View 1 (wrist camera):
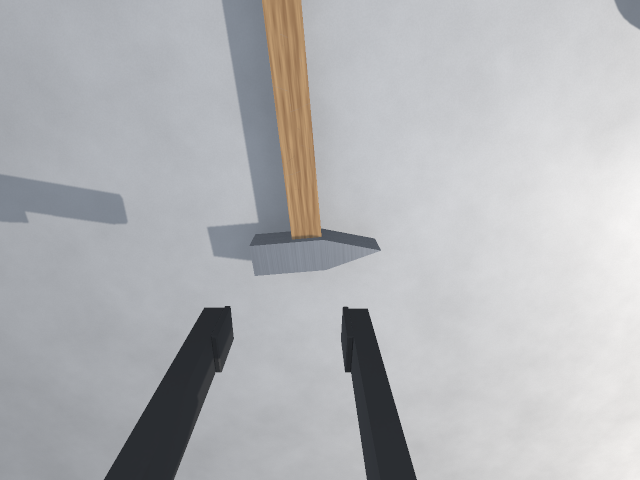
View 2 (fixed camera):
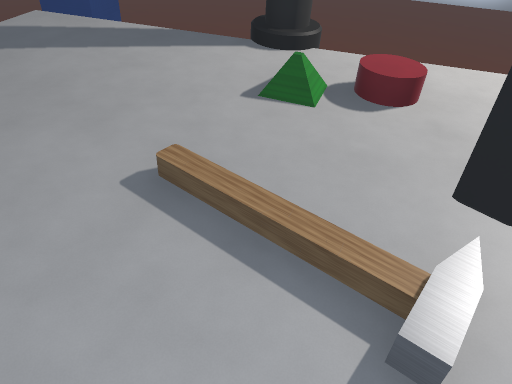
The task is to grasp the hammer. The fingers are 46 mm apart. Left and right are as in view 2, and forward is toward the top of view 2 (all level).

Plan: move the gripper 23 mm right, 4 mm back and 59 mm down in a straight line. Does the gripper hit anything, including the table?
No
